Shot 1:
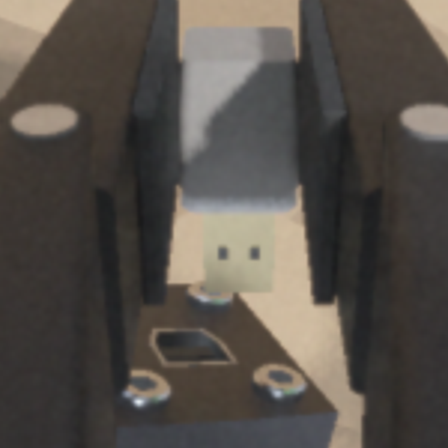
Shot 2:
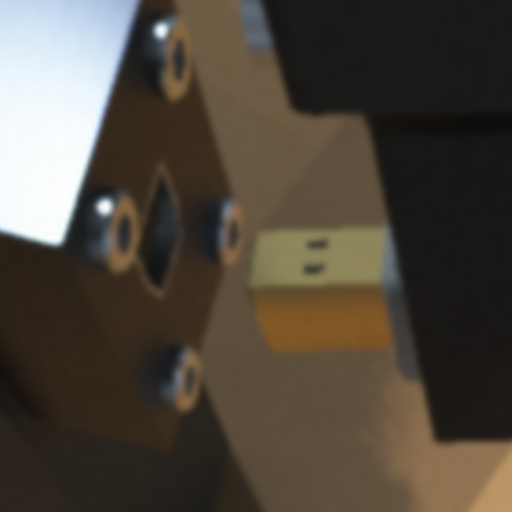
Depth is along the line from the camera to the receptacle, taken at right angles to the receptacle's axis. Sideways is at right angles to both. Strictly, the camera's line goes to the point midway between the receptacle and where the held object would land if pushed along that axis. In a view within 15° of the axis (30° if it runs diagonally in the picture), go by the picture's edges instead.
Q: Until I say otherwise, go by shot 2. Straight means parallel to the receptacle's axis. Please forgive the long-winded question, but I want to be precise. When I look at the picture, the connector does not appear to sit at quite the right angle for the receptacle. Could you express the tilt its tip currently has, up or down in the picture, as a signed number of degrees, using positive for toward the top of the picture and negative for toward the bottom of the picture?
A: -16°
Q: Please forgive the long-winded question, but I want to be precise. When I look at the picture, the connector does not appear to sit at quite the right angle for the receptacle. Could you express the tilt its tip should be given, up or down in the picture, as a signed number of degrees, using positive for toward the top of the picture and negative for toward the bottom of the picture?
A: +16°
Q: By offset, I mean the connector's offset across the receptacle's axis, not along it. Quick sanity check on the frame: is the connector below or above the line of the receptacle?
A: Below
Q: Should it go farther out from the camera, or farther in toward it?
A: Farther out from the camera, 3.3 mm.
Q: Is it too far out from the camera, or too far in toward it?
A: Too far in toward the camera, 3.3 mm.
